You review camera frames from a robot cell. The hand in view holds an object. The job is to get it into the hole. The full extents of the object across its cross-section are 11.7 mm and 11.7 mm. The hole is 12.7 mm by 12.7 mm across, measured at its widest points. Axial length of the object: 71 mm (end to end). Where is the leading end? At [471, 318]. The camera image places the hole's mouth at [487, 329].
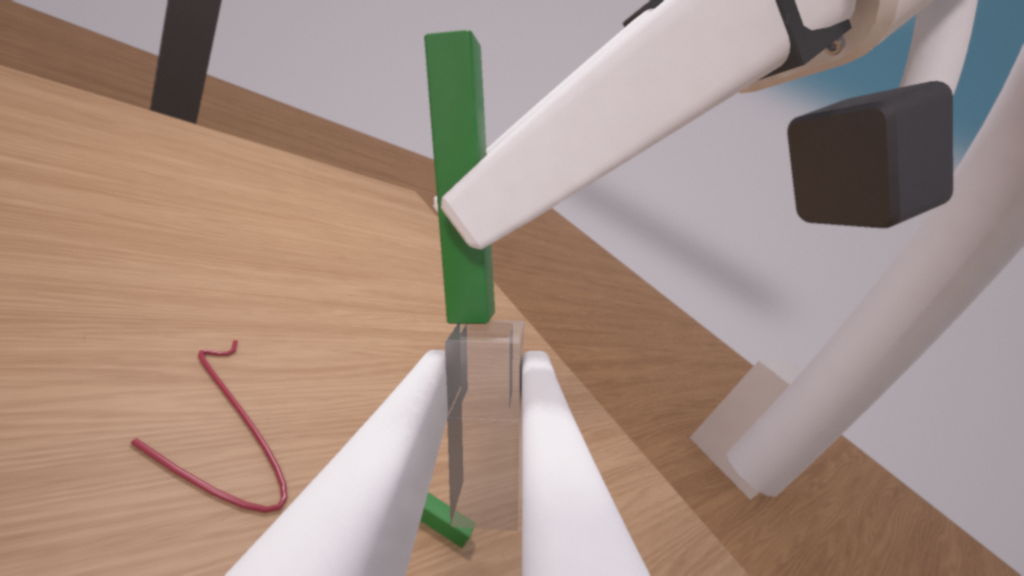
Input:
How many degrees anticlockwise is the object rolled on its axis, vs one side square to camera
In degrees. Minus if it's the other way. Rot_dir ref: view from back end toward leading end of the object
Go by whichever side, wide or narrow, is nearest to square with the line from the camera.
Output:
-14
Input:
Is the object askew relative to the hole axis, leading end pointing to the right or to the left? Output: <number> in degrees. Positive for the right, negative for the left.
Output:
3
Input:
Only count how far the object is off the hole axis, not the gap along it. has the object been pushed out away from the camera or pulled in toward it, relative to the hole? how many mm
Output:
pushed out away from the camera, 9.2 mm
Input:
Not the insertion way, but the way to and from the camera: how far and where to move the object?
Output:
9.2 mm closer to the camera
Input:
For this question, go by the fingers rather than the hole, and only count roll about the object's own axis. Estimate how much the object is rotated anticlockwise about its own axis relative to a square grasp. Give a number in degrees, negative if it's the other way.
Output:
-24
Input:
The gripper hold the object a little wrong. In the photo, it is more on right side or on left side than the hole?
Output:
Left side
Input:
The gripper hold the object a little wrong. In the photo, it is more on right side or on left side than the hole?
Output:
Left side
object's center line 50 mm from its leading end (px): [459, 130]
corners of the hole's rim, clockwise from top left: [467, 321], [513, 323], [509, 338], [458, 336]
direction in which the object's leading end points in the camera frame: [0.04, 0.98, 0.21]
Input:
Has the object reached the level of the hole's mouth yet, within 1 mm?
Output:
yes
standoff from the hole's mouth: 0.4 mm
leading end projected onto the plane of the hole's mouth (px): [471, 319]
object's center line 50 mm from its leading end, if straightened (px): [468, 130]
